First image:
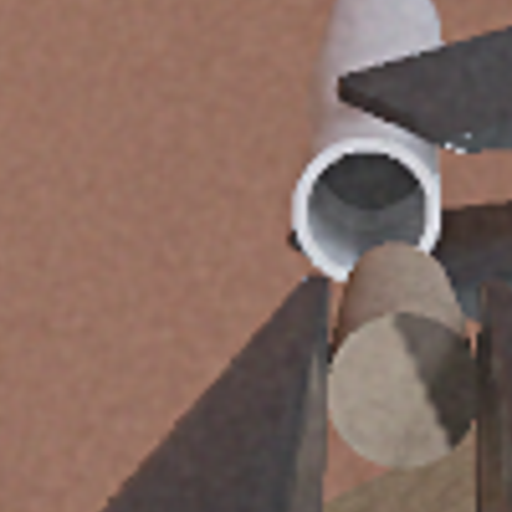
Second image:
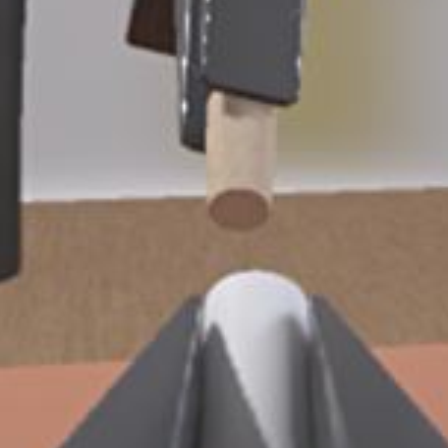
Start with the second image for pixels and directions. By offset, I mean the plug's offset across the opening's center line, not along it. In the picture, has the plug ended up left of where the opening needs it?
Yes
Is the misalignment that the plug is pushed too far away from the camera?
No
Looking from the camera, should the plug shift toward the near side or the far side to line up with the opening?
Far side
